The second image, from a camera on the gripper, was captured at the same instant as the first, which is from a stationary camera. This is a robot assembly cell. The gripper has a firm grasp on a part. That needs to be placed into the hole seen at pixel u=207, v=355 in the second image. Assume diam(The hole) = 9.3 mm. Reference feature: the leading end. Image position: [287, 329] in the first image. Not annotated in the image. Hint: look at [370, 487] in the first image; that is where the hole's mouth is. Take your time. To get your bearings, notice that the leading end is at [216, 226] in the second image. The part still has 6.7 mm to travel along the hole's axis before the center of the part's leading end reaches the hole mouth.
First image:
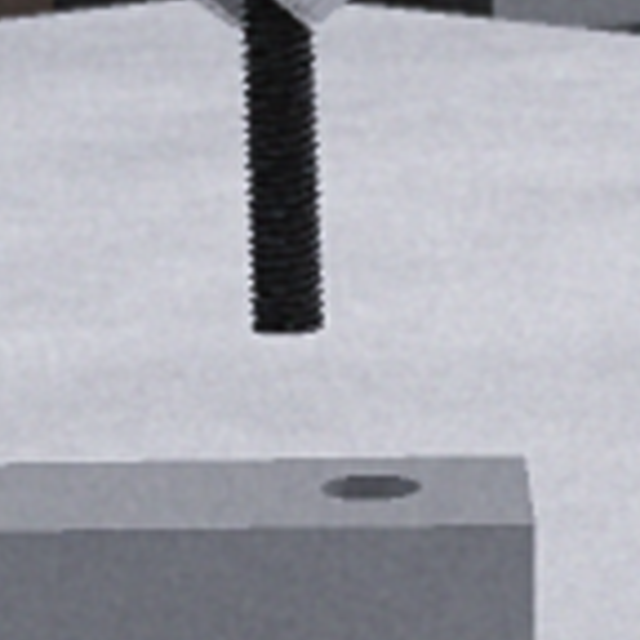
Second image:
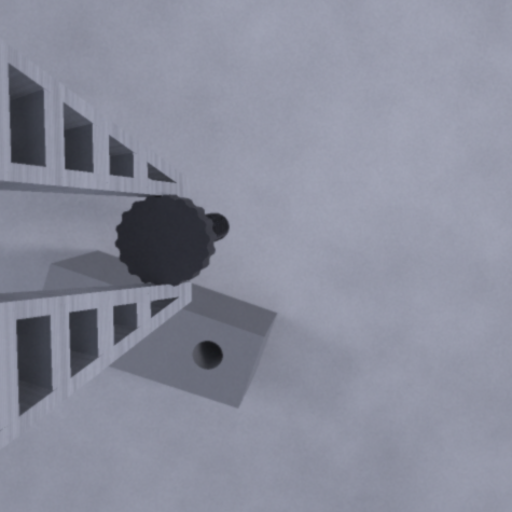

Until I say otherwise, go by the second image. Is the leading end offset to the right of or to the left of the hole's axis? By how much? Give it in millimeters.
6.1 mm right
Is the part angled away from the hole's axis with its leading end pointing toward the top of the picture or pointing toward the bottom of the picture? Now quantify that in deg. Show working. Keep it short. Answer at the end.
Leading end at [216, 226]
30 mm back along its center line: [181, 236]
If it were straight, that would be at [182, 238]
The difference has a component of 2.4 px toward the top of the picture
At about 4.37 px/mm, that's 2.4 / 4.37 = 0.5 mm
Its rear end leans asin(0.5 / 30) = 1° that way, so its leading end points toward the bottom of the picture
=> 1° down
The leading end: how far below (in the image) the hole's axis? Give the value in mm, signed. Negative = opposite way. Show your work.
Leading end at [216, 226], hole at [207, 355]
Gap along the axis ≈ 6.7 mm
Pushed straight in, it lands at [221, 224]
Its miss has a component of 130.6 px toward the top of the picture
Scale that way ≈ 3.23 px/mm
Offset = 130.6 / 3.23 = 40.4 mm
=> -40.4
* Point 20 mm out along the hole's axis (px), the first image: [367, 275]
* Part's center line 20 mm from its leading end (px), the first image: [281, 139]
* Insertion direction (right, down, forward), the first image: [0.07, 0.96, 0.26]
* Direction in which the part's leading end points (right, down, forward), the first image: [0.08, 0.97, 0.25]
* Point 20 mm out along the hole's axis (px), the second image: [187, 380]
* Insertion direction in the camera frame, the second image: [-0.06, -0.15, 0.99]
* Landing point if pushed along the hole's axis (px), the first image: [289, 391]
